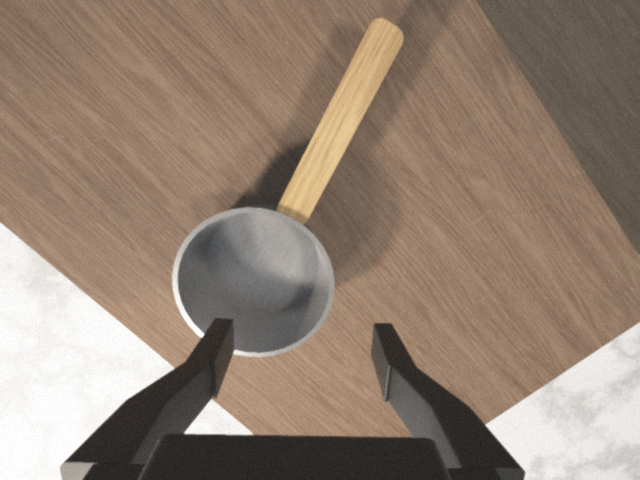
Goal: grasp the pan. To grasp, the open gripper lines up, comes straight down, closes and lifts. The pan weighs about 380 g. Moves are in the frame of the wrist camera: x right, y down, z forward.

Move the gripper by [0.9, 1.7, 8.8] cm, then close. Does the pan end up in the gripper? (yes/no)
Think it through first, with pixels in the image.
Open fingertips: [279, 324] and [365, 326]
Their height above the table: 6.0 cm
Way in: clear.
Between the pads: nothing. They close 1.0 cm short of it.
Answer: no
